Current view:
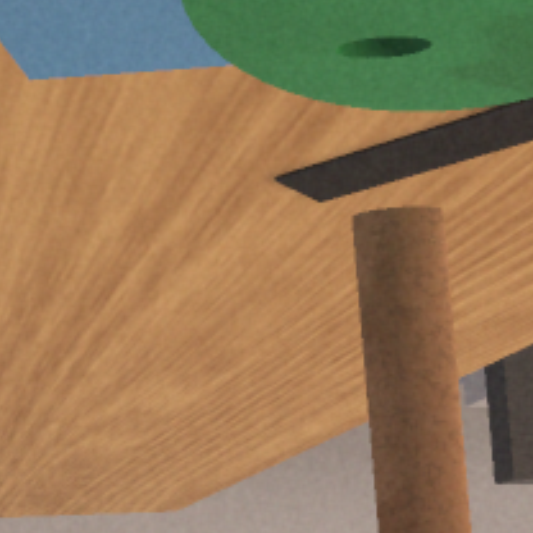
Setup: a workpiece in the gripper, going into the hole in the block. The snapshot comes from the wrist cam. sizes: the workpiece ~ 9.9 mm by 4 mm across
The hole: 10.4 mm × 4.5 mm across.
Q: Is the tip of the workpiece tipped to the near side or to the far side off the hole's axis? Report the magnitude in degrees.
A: 0°
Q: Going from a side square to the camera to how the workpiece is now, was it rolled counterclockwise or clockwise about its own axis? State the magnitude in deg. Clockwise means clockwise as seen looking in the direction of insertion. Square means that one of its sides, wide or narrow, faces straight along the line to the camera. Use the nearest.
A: 0°
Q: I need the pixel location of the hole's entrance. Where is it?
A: x=383, y=47
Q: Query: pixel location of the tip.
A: x=397, y=213
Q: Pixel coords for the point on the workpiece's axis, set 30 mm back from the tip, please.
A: x=421, y=492
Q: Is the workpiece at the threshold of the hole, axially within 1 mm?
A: no
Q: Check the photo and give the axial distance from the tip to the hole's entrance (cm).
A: 1.81 cm
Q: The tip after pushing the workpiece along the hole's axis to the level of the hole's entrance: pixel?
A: x=383, y=47
